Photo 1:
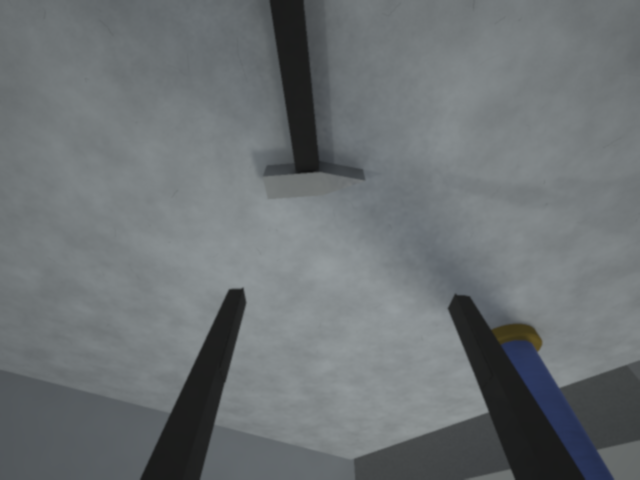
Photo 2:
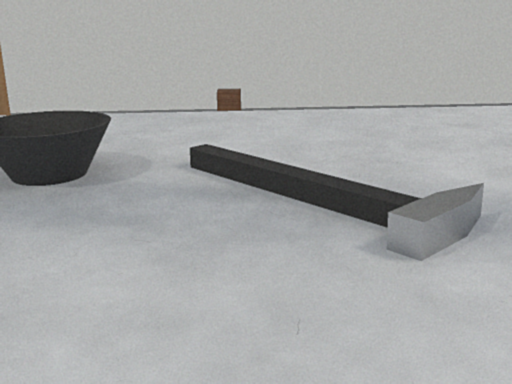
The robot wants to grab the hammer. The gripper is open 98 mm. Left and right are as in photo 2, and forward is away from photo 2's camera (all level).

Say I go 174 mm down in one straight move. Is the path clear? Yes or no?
Yes
